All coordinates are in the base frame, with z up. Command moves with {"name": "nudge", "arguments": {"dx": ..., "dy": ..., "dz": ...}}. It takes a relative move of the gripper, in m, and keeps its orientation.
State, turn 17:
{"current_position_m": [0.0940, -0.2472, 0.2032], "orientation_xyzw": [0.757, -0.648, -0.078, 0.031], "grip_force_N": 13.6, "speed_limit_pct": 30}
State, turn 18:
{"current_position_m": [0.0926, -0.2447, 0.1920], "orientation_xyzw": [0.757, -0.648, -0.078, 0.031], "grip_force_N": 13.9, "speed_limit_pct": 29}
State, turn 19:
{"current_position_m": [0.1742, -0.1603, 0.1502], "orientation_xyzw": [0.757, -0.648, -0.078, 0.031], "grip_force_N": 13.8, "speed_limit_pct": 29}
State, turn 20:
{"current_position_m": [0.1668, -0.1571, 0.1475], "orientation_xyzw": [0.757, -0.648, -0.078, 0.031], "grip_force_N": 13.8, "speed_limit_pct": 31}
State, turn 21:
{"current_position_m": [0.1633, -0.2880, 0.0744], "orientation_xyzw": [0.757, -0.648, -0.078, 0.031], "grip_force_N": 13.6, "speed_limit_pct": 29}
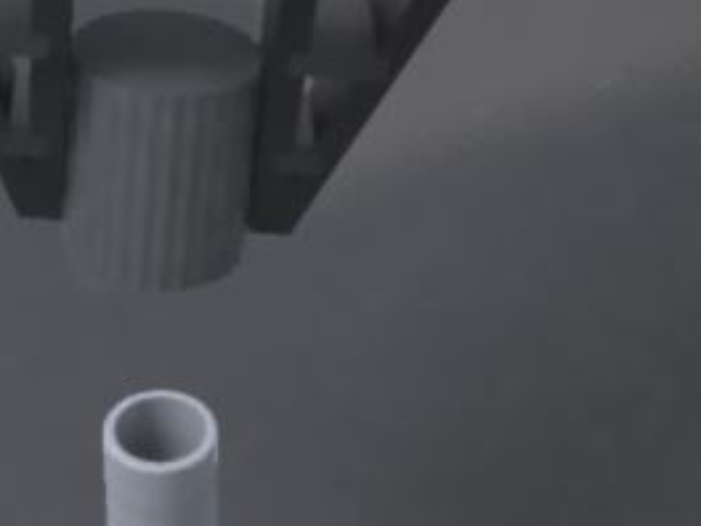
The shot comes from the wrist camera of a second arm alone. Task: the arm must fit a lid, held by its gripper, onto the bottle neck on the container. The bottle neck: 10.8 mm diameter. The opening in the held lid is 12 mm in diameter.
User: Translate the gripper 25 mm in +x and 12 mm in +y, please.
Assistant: {"name": "nudge", "arguments": {"dx": 0.0250, "dy": 0.0120, "dz": 0.0000}}
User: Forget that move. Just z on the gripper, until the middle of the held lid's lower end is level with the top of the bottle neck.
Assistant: {"name": "nudge", "arguments": {"dx": 0.0000, "dy": 0.0000, "dz": -0.0154}}
